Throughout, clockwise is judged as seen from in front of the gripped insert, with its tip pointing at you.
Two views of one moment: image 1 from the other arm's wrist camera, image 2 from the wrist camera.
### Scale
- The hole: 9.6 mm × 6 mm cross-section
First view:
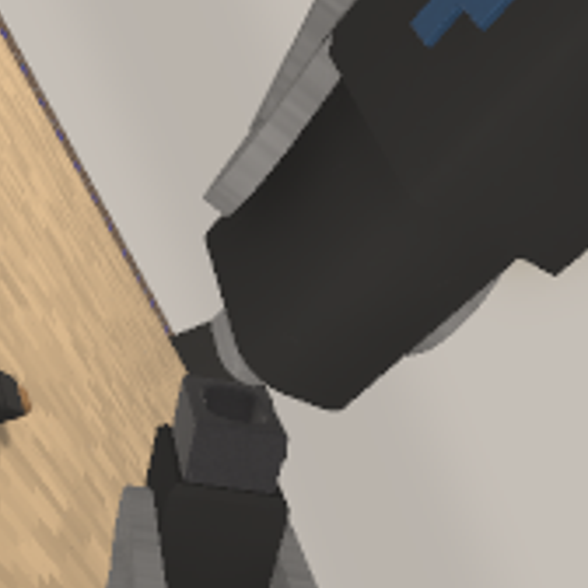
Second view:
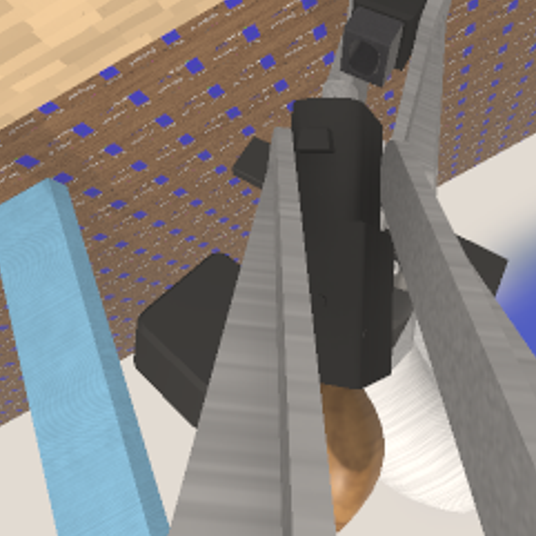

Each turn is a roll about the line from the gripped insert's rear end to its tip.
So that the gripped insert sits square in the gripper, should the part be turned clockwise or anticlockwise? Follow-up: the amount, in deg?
Anticlockwise, 28°
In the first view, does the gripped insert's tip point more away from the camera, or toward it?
Away
